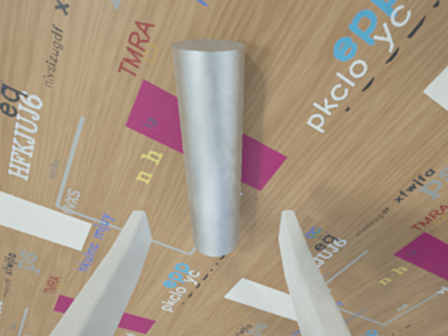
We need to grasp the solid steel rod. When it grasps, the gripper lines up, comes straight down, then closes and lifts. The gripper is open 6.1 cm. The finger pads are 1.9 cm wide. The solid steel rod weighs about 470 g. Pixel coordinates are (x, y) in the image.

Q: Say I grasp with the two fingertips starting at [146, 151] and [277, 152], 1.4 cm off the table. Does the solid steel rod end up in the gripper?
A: Yes
